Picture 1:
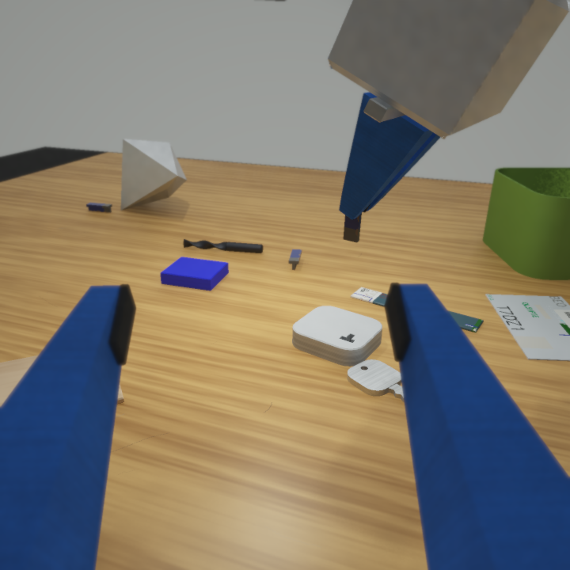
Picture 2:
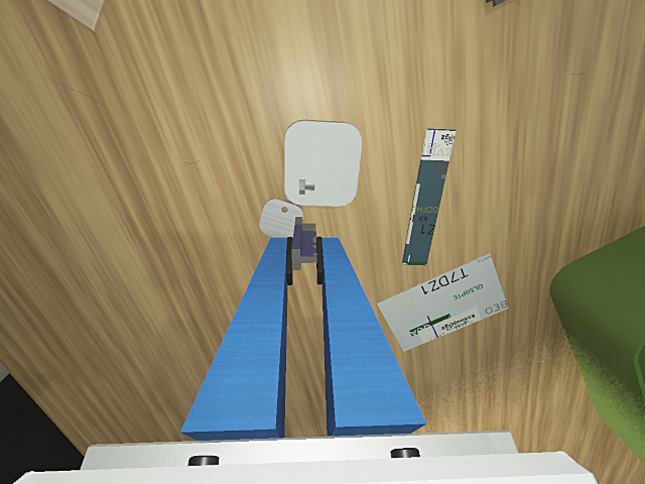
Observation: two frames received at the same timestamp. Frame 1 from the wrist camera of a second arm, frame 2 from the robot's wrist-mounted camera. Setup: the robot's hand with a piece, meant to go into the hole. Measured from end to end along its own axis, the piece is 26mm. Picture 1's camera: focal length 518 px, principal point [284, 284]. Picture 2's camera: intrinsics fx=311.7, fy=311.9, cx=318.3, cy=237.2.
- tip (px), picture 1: [353, 238]
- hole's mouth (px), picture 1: [349, 337]
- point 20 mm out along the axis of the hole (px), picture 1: [351, 306]
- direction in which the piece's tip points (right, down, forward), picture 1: [-0.02, 0.89, 0.46]
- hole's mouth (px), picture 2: [306, 187]
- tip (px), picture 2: [305, 226]
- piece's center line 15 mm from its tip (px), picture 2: [305, 243]
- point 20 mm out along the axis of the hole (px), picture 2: [307, 198]
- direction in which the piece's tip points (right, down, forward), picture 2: [-0.02, -0.45, 0.89]
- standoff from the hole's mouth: 61 mm
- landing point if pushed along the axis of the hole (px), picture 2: [305, 185]
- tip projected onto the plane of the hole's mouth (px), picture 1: [346, 337]
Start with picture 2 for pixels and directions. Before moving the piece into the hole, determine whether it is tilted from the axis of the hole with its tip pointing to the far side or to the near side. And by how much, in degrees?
2° to the near side
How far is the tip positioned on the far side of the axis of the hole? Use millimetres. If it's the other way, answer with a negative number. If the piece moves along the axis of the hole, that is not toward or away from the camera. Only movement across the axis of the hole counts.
-1
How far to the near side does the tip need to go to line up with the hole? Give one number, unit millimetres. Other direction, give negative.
-1
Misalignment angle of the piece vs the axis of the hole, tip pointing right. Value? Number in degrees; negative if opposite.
2
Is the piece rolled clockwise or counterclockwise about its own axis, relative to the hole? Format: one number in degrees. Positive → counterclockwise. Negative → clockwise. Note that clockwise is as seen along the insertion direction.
2
